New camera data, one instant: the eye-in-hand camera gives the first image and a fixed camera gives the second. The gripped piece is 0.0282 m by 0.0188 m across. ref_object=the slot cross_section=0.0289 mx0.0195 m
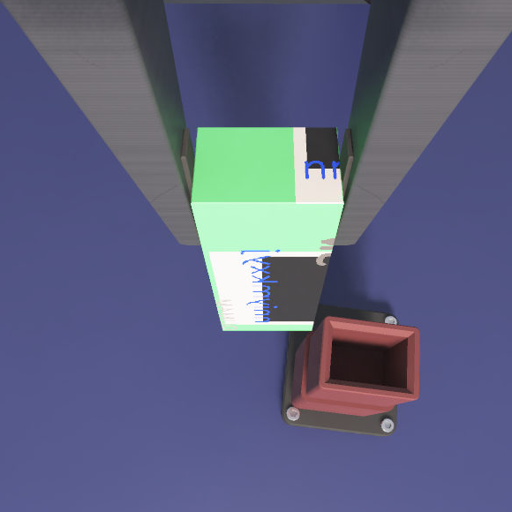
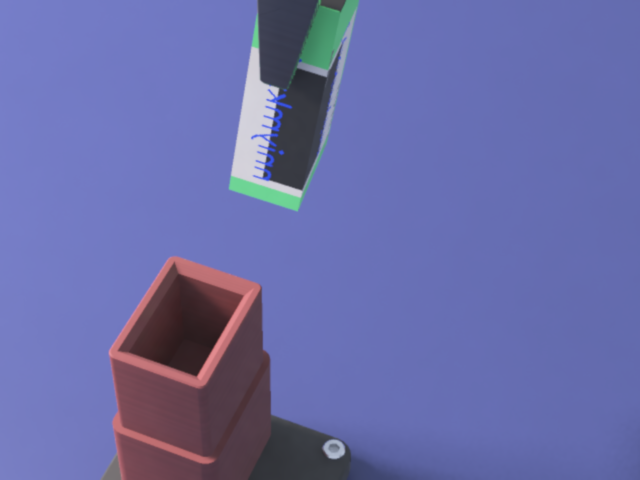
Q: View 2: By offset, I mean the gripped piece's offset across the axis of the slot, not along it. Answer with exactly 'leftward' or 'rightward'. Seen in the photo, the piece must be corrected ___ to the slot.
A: leftward

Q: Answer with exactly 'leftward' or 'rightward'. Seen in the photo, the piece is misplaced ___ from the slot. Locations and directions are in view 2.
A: rightward

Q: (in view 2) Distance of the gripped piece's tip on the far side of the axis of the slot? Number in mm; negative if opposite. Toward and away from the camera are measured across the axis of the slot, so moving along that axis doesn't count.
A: 33.1

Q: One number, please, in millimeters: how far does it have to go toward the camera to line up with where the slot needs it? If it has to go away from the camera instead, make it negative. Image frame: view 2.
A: +33.1 mm

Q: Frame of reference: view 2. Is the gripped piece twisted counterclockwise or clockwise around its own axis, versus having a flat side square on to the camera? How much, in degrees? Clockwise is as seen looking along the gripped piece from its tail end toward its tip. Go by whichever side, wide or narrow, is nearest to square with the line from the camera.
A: 9° clockwise

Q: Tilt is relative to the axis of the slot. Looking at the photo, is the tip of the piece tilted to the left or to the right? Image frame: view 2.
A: To the left.

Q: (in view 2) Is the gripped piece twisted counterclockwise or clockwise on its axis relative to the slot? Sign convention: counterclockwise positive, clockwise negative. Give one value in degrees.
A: 6
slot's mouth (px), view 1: (370, 356)
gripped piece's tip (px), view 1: (267, 303)
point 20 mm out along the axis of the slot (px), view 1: (388, 345)
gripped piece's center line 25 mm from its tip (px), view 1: (267, 265)
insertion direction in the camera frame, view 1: [-0.07, 0.29, 0.95]
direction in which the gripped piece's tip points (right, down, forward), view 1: [0.00, 0.41, 0.91]
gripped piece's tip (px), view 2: (279, 166)
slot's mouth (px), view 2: (187, 318)
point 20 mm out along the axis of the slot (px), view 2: (182, 269)
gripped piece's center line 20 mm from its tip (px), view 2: (289, 110)
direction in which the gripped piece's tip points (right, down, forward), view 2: [-0.16, 0.68, 0.72]
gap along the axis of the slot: 21.6 mm
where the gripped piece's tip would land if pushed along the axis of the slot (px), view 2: (279, 220)
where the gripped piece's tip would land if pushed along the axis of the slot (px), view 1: (263, 321)

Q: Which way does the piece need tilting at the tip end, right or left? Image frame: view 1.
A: Left

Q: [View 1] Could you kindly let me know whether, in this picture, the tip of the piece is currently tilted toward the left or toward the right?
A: The tip is tilted toward the right.

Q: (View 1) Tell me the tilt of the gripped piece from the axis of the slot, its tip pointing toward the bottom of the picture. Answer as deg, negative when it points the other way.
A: 7

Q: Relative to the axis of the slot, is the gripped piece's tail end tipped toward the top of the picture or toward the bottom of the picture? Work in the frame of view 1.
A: up
